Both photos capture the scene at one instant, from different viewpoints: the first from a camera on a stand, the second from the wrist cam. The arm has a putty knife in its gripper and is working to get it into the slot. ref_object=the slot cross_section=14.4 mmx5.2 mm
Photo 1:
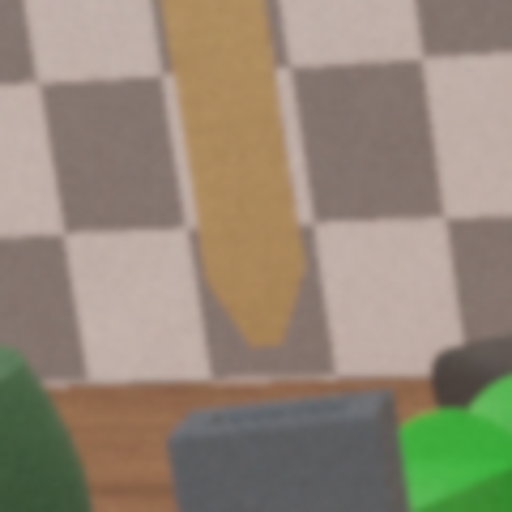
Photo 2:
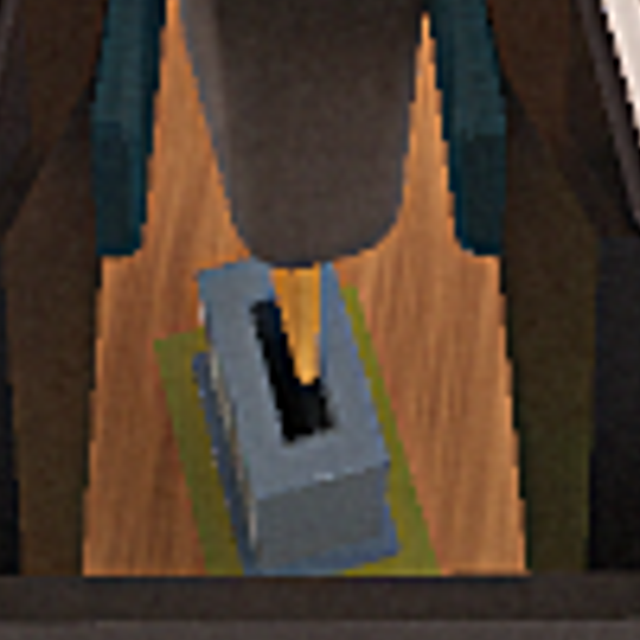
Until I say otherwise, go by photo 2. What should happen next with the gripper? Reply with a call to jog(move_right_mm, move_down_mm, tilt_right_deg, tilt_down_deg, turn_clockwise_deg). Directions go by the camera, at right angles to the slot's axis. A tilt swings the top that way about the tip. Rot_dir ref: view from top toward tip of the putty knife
jog(-0.5, -0.2, 0, 0, 0)

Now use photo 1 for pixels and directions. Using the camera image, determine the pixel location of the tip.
(267, 345)

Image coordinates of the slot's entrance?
(280, 411)

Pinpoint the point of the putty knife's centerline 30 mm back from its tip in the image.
(224, 73)

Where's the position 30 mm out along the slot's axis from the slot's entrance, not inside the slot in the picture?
(238, 142)

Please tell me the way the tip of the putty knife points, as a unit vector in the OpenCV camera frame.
[0.12, 0.94, 0.31]

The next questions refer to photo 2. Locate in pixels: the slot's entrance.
(290, 363)

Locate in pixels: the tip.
(294, 345)

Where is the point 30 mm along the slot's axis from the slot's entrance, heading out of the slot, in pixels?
(287, 281)

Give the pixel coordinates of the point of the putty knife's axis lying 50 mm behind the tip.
(291, 186)

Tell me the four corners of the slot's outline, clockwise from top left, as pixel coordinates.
(248, 302), (295, 288), (333, 426), (284, 440)

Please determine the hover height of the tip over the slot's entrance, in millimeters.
7.6 mm

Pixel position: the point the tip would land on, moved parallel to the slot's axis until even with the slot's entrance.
(294, 364)

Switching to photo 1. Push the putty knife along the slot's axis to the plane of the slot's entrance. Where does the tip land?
(277, 412)
